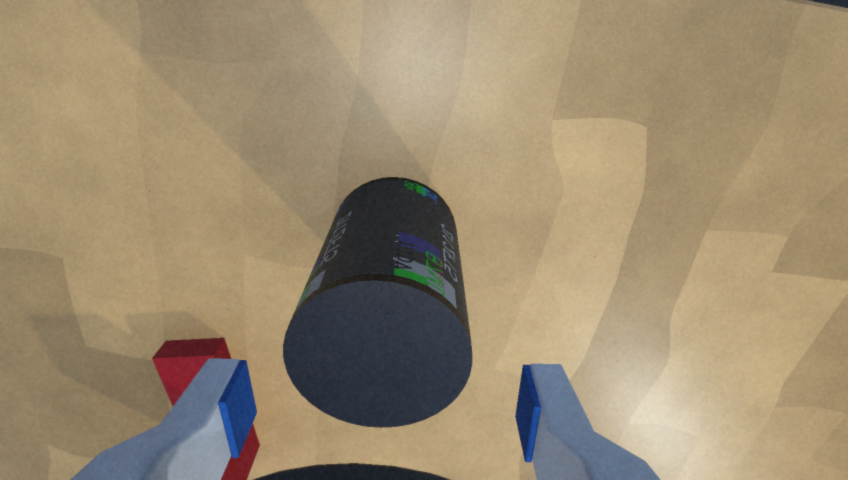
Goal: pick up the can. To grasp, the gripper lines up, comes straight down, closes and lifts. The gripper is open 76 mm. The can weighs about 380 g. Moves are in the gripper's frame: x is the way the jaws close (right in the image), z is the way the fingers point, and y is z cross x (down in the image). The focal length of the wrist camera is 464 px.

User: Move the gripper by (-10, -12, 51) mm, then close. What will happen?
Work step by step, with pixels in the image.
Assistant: Open fingertips: (267, 261) and (472, 265)
Their height above the table: 100 mm
Way in: clear.
The fingers overlap it by 10 mm from their tips.
They meet a corner or a slope.
That's too steep for friction to hold.
Answer: It slips out as the fingers close.

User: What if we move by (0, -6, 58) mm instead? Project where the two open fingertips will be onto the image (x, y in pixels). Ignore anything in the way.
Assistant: (299, 265) and (494, 268)
